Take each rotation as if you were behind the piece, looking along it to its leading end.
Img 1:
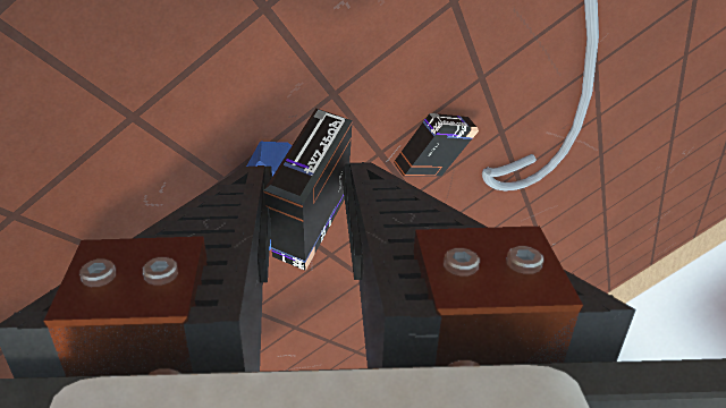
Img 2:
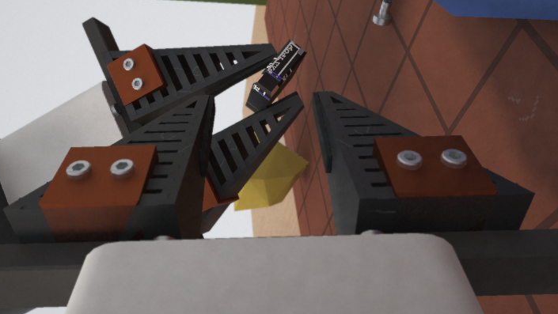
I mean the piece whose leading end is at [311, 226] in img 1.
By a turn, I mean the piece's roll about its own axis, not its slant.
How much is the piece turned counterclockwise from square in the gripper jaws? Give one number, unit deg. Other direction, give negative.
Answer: -27
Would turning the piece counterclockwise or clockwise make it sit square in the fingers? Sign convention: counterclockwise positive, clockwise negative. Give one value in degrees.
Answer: 27
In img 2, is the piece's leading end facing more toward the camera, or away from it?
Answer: Toward
